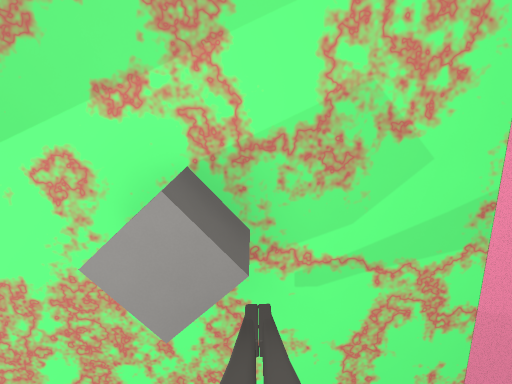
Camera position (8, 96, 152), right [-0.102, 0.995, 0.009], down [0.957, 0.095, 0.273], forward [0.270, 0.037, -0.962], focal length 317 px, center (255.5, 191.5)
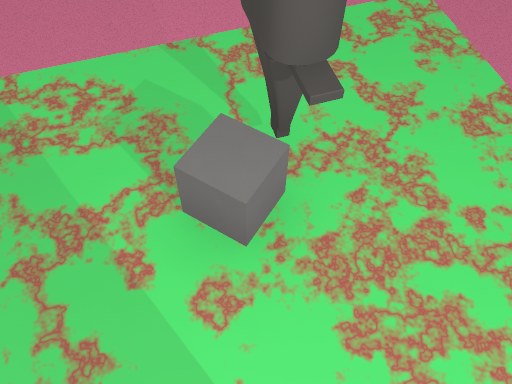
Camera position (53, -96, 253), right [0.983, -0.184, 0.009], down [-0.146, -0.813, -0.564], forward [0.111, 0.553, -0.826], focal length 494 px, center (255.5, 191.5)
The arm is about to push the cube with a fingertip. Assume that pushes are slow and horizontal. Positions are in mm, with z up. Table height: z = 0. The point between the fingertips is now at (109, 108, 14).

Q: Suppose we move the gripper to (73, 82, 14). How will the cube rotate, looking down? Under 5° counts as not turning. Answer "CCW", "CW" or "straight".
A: CCW

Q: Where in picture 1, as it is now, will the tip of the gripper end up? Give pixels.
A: (211, 242)

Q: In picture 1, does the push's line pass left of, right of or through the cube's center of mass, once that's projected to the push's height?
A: Right of it

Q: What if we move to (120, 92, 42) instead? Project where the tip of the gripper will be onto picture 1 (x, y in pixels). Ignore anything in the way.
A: (218, 371)

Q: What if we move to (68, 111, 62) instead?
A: (282, 297)

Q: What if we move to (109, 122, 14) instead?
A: (284, 313)

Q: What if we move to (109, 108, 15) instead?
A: (258, 313)
